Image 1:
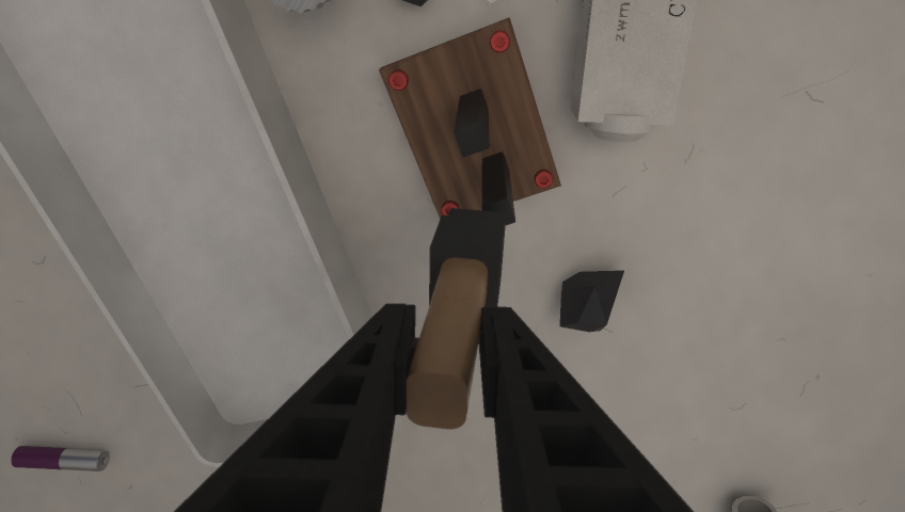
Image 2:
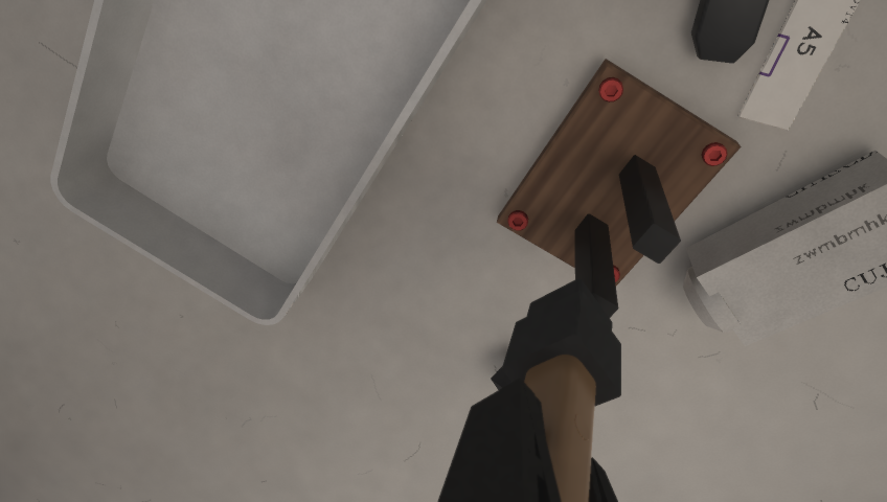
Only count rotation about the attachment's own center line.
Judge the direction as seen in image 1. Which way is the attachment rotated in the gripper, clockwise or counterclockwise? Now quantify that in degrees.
counterclockwise, 0.1°

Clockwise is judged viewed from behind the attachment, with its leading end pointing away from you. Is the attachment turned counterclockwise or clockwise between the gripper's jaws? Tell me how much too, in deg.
counterclockwise, 0.1°

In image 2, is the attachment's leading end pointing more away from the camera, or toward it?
away

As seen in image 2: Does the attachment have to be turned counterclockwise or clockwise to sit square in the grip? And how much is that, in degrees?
clockwise, 0.1°
